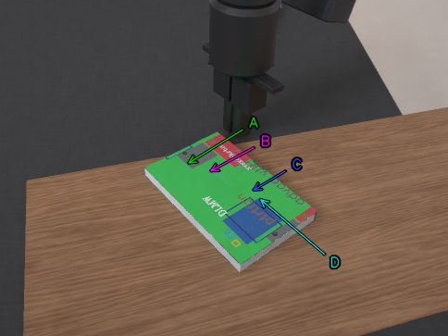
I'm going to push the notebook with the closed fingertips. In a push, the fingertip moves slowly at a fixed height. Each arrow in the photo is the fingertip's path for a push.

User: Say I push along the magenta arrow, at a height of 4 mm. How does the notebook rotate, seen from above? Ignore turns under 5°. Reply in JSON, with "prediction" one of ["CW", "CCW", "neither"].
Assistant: {"prediction": "CCW"}
